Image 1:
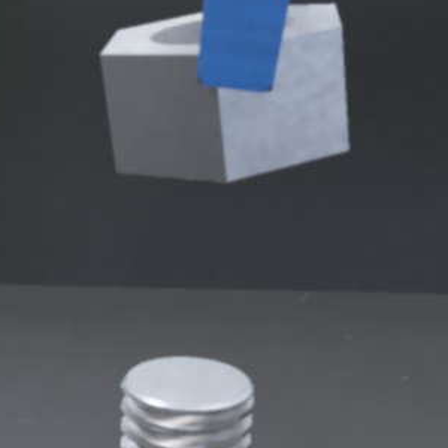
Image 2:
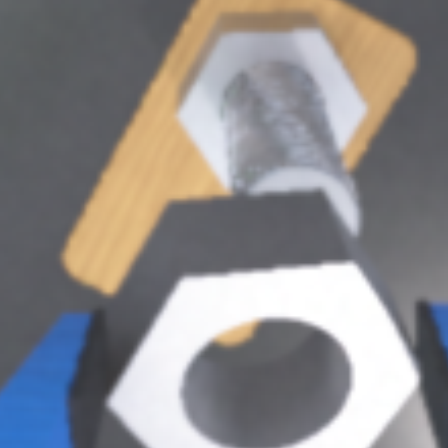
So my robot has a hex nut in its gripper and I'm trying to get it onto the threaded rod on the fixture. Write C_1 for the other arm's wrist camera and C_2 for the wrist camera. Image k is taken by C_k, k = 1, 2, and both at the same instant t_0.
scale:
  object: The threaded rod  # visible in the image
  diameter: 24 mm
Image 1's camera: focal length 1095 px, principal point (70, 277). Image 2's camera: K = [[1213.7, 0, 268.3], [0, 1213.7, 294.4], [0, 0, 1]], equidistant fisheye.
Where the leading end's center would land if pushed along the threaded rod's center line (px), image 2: (235, 199)
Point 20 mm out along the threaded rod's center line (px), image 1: (192, 273)
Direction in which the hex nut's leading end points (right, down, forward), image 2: [-0.16, -0.57, 0.81]
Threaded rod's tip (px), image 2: (298, 223)
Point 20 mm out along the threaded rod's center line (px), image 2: (309, 271)
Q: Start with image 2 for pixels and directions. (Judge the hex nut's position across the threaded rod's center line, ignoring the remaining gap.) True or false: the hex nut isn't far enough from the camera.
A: True
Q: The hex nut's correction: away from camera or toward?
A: Away from the camera.
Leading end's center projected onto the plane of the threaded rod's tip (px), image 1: (220, 358)
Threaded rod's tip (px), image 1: (188, 380)
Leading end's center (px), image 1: (232, 145)
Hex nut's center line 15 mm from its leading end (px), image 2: (262, 363)
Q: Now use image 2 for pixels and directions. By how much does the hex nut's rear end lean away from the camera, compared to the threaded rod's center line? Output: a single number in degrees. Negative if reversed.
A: 9
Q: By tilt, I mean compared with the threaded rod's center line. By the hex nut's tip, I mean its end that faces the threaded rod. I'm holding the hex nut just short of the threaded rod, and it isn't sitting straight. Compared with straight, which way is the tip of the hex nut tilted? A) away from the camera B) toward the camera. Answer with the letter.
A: B
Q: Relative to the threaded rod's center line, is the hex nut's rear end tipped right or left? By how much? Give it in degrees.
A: 4° right
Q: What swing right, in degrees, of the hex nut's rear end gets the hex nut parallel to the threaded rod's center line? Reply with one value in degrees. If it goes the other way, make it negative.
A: -4
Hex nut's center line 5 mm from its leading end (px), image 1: (229, 117)
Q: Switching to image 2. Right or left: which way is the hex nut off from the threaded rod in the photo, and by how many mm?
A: Left, 10.6 mm
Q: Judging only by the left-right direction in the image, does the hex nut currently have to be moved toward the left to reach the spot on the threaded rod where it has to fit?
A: No
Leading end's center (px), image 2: (247, 302)
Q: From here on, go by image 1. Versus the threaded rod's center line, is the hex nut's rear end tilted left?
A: Yes
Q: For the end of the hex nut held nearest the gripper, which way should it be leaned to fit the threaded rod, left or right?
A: right
